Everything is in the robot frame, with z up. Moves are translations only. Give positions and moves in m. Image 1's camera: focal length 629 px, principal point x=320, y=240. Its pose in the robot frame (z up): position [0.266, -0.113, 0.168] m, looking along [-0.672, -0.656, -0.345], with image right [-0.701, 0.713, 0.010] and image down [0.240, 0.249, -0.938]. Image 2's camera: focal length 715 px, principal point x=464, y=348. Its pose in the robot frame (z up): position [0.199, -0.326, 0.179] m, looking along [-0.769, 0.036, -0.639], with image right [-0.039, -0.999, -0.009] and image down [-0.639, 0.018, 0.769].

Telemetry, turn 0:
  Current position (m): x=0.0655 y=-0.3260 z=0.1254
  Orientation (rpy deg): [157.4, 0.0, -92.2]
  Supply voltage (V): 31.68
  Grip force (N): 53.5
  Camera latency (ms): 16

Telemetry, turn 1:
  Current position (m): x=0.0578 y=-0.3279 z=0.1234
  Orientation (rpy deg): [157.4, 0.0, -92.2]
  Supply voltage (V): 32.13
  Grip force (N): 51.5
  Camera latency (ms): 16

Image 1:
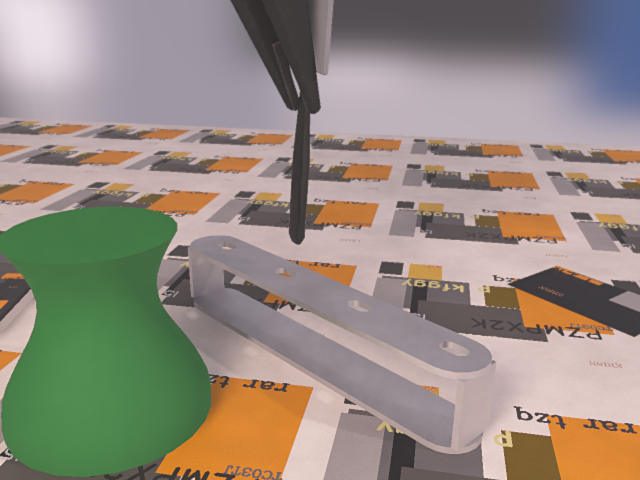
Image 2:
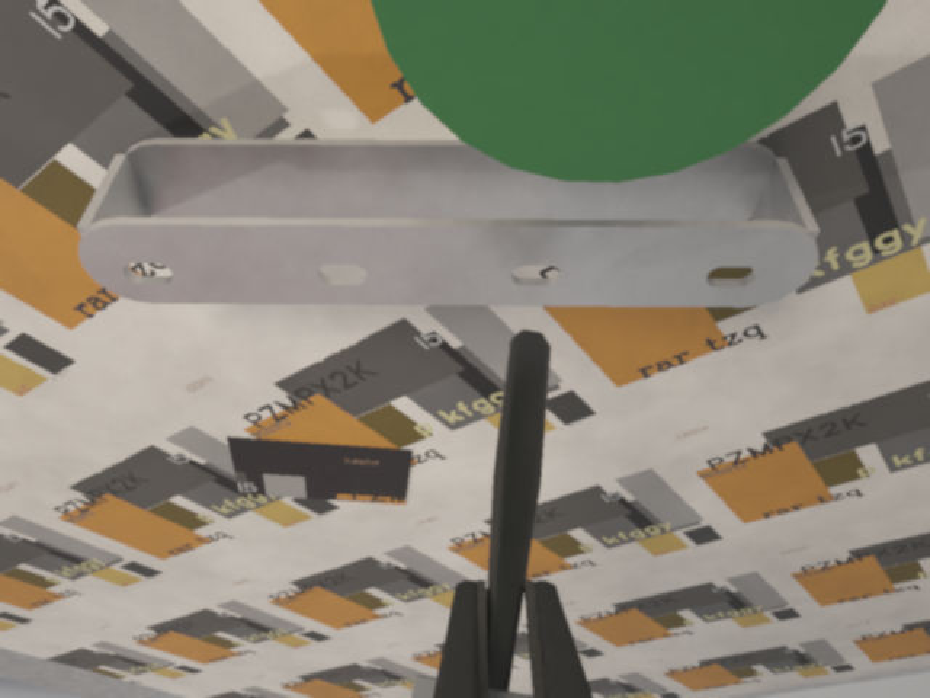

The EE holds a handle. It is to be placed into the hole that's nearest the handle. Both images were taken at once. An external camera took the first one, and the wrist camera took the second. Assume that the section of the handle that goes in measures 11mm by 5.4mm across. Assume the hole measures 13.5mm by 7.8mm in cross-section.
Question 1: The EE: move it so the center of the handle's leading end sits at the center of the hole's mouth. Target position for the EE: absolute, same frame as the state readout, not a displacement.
x=0.0636 y=-0.3298 z=0.1073
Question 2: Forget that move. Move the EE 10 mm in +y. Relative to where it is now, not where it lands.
x=0.0000 y=0.0100 z=0.0000
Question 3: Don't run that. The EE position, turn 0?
x=0.0655 y=-0.3260 z=0.1254
